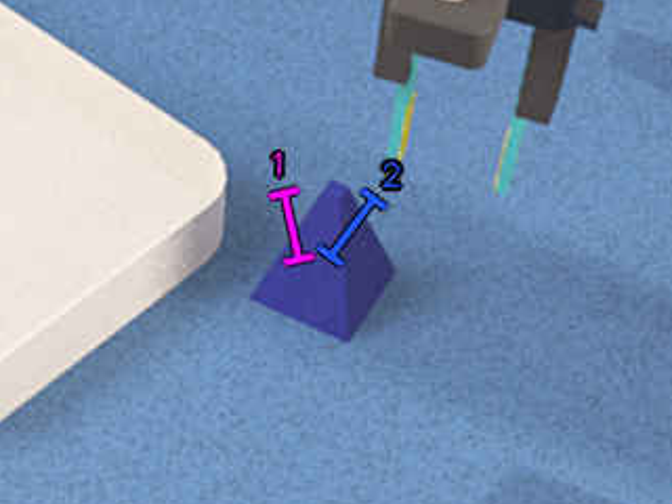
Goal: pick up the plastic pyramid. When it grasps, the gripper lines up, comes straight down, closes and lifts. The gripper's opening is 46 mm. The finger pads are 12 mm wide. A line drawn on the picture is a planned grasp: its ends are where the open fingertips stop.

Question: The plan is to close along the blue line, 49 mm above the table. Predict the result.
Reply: It's held firmly, and lifts cleanly.
